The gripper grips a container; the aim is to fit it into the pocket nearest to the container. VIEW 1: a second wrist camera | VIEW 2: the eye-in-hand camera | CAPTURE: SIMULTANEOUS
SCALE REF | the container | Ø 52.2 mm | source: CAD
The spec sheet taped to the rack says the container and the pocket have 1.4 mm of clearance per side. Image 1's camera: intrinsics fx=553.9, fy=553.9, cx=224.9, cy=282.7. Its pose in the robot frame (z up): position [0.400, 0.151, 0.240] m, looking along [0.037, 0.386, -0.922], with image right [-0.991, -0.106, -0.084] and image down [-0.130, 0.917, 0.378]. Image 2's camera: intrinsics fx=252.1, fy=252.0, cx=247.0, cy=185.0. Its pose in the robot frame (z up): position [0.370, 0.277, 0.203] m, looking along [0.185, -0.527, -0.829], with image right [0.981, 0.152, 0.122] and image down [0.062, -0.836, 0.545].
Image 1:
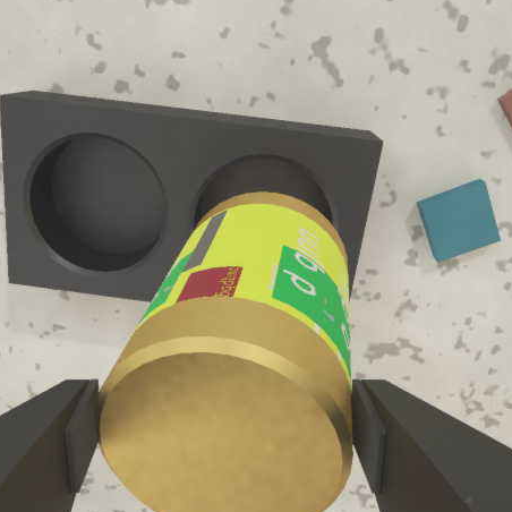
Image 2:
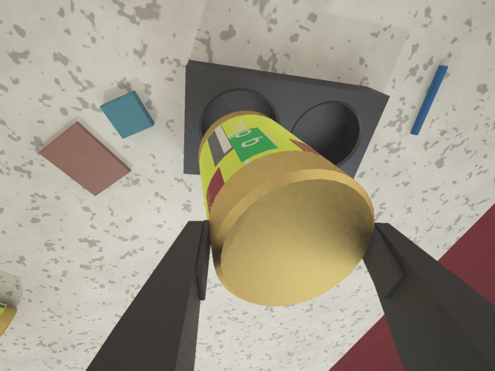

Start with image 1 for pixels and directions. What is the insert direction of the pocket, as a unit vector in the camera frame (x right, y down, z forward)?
[0.08, -0.38, 0.92]

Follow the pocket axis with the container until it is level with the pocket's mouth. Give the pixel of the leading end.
(267, 231)

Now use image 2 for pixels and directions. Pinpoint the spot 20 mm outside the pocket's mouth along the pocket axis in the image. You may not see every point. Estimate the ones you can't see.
(243, 142)

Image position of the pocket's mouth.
(240, 131)

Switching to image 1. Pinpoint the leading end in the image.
(265, 266)

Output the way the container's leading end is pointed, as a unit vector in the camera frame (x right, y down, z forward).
[0.18, -0.47, 0.87]

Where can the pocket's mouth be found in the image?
(262, 230)

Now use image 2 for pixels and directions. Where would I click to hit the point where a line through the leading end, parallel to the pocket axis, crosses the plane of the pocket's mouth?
(237, 130)

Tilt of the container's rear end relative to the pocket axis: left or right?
Right

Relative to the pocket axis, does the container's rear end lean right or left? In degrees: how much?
Right, 7°

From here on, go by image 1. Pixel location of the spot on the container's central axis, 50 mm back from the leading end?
(242, 355)

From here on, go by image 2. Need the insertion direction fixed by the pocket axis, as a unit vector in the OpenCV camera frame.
[-0.12, -0.55, 0.83]

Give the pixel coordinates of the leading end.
(243, 155)

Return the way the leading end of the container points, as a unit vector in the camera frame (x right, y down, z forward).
[-0.22, -0.45, 0.87]

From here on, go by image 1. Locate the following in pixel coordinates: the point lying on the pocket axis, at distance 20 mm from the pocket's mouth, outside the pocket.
(260, 246)

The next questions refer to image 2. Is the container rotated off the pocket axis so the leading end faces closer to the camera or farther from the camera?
Farther

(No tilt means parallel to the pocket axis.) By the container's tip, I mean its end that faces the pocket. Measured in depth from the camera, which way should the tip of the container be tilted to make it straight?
Toward the camera
